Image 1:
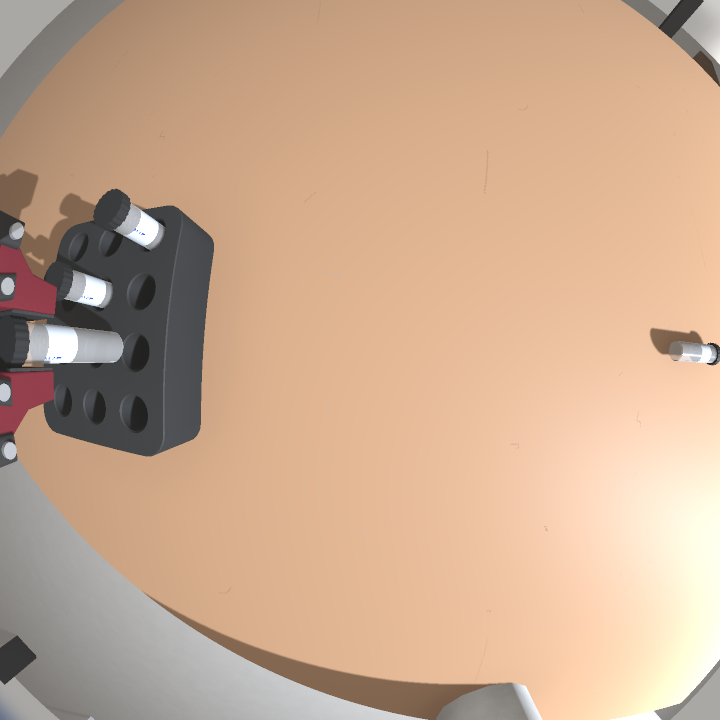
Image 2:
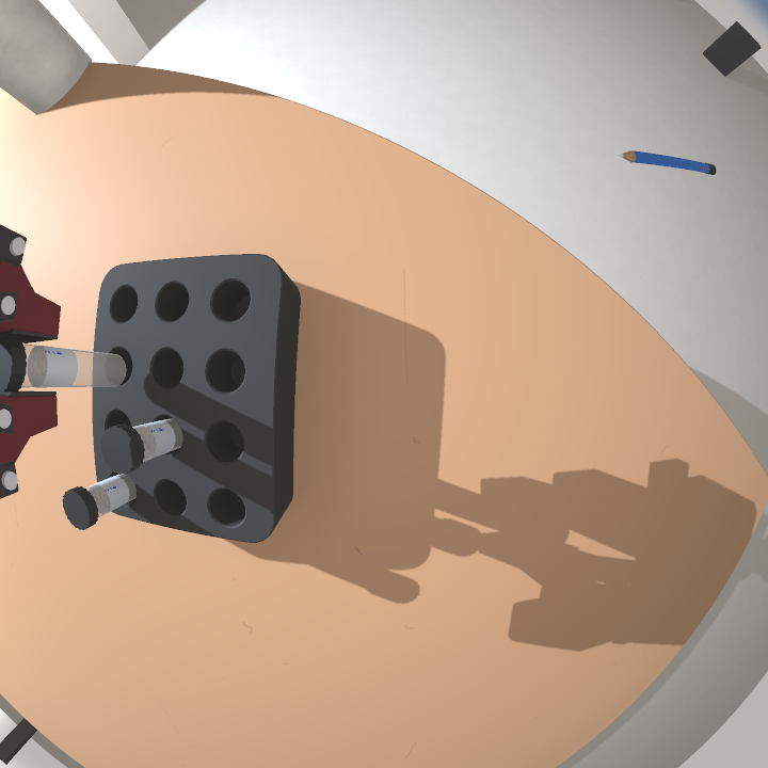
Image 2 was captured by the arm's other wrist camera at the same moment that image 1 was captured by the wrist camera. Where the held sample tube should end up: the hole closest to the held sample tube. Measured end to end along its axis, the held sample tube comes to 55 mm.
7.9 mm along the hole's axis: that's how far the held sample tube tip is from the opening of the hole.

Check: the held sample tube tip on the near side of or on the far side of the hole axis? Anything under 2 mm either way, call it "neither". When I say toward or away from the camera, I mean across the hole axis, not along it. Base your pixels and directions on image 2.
Near side
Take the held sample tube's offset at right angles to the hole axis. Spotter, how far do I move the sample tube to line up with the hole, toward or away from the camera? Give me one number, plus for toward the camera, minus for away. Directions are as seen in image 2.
-5.8 mm
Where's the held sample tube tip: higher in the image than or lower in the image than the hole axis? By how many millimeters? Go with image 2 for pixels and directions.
1.5 mm lower
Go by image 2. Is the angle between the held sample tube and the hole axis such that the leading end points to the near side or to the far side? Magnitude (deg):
1.5 degrees to the near side
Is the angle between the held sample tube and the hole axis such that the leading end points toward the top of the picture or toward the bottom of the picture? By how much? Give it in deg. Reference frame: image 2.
1.3 degrees down
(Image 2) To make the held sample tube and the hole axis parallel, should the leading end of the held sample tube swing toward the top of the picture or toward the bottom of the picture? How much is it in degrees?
1.3 degrees up
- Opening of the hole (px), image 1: (134, 352)
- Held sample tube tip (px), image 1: (113, 347)
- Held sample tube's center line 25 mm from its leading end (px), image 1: (71, 345)
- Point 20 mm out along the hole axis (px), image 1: (103, 349)
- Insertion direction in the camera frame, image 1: [0.02, 0.02, 1.00]
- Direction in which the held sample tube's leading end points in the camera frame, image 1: [0.00, 0.00, 1.00]
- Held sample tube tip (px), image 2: (116, 370)
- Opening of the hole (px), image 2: (118, 366)
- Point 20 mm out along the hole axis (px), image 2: (86, 365)
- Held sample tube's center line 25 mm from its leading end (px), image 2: (71, 368)
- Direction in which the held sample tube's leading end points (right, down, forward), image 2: [0.00, 0.00, 1.00]
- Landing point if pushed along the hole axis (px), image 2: (128, 370)
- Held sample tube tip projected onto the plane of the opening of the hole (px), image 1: (125, 348)
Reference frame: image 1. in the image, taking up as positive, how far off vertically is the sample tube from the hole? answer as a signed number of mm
+1.3 mm
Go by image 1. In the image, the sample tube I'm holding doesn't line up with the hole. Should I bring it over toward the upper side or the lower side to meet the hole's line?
lower
